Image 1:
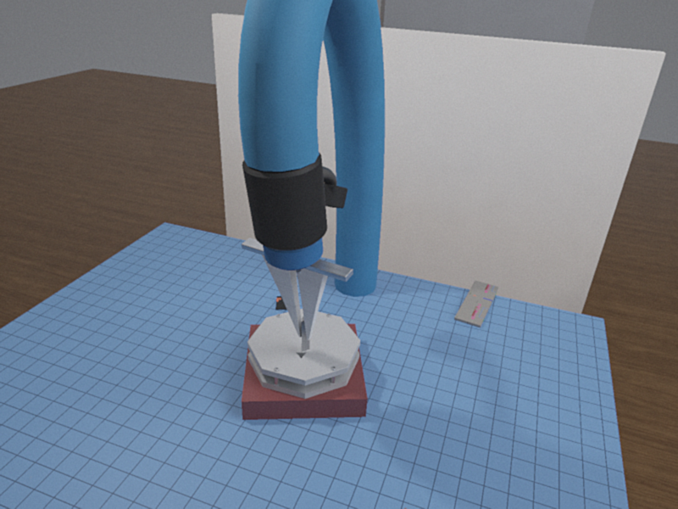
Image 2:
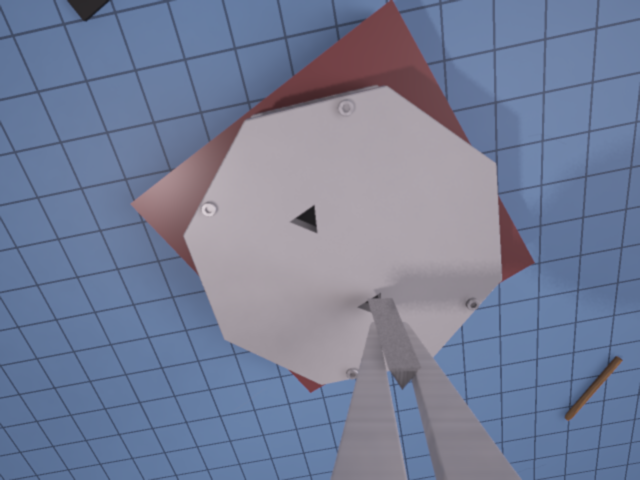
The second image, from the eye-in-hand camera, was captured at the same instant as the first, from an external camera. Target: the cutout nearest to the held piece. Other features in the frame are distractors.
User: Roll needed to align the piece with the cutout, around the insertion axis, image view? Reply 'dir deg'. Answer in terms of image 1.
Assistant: ccw 35
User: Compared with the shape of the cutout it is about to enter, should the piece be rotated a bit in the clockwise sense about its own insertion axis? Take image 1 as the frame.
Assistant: No
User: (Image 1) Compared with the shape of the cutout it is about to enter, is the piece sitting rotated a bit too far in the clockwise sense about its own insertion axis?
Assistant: Yes
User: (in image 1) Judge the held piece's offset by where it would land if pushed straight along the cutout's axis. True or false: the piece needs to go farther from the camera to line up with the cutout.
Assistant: False
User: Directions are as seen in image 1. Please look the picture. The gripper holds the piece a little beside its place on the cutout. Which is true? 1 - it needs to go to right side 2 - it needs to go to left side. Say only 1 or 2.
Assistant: 2
